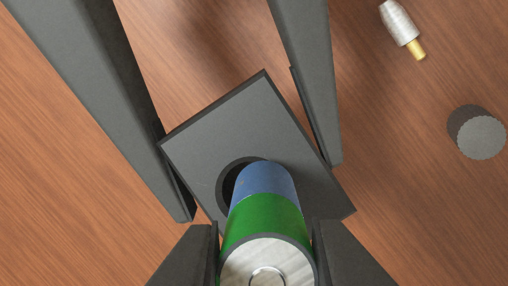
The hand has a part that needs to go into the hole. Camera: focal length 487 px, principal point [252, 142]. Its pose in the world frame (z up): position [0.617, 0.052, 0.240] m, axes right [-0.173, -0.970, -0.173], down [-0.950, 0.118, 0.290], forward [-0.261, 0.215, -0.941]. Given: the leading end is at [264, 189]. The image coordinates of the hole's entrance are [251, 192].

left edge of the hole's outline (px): [221, 192]
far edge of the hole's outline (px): [251, 221]
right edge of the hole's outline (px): [281, 192]
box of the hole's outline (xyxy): [221, 162, 281, 220]
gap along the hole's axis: 2 mm
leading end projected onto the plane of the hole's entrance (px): [264, 187]
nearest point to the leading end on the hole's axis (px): [251, 194]

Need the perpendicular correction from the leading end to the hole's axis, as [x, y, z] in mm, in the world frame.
[-0.8, 4.1, 0.8]

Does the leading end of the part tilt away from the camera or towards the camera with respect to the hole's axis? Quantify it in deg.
away, 1°

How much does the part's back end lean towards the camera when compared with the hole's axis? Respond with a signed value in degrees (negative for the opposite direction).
1

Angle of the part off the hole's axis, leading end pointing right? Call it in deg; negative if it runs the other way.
0

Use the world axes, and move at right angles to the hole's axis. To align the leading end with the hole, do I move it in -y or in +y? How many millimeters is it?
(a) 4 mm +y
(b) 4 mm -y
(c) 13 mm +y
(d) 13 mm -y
a

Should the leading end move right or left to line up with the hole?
left

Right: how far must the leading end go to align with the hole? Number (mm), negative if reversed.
-4

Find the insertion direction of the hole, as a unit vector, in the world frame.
[-0.10, 0.18, -0.98]

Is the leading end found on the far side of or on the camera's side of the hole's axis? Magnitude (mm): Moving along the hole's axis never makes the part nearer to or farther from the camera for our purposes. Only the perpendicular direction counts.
camera's side, 1 mm

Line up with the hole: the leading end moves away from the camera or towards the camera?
away
